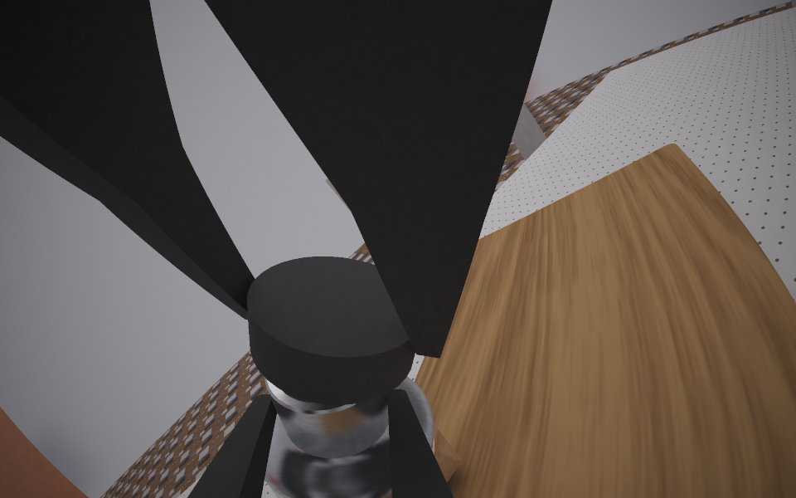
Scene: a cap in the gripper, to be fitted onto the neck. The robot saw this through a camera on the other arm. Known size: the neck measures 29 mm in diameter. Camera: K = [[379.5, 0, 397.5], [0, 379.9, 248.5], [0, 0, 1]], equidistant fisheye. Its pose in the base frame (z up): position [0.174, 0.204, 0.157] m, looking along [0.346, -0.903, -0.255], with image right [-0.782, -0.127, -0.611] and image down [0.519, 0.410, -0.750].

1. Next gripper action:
Swing the cap's rear end 13° to the left, pivoting on its leading end. Shift the cap 3.0 mm to the left and 5.7 mm away from the viewer. Then slide it straight on.
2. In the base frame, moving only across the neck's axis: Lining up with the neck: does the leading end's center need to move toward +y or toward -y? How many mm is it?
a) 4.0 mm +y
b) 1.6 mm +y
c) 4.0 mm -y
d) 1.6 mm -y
c
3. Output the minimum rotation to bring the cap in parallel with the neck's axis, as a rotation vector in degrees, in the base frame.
[-3, 12, -3]
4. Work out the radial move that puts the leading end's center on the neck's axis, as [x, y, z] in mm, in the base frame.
[4.0, -4.0, 3.2]
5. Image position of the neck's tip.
[323, 364]
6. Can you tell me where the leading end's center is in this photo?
[332, 343]
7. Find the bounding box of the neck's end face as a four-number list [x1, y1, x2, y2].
[266, 327, 381, 410]
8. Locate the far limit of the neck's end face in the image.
[315, 329]
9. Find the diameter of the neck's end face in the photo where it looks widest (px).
117 px
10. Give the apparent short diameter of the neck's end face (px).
81 px
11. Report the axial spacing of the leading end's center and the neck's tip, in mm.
10.6 mm
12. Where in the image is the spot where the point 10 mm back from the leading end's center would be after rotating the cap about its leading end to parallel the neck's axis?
[324, 305]
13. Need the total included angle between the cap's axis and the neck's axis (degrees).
13°
